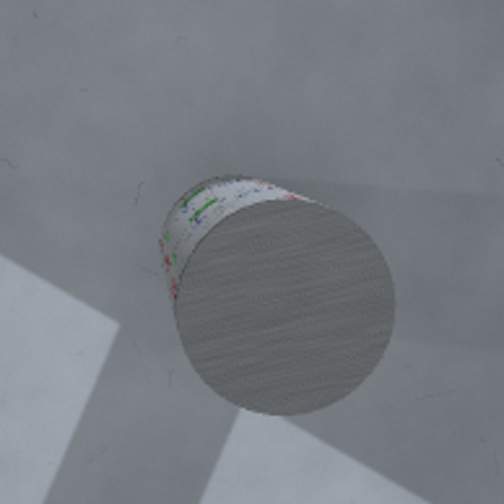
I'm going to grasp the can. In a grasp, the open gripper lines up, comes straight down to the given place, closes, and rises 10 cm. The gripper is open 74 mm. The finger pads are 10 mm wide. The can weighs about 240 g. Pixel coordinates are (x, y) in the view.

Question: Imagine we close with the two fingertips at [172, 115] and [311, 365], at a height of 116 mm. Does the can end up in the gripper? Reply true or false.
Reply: false
